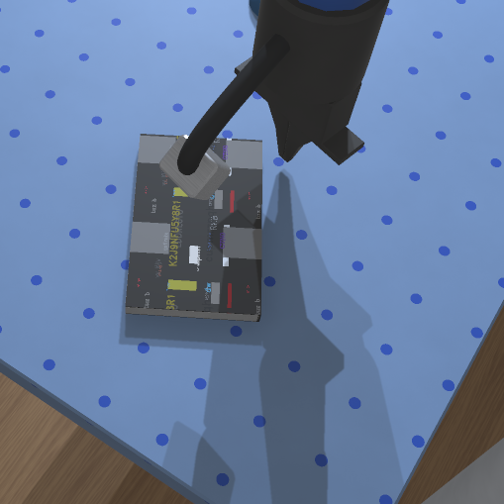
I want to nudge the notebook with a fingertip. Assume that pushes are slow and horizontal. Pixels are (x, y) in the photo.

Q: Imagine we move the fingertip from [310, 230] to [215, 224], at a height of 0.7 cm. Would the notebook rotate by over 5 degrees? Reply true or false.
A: false
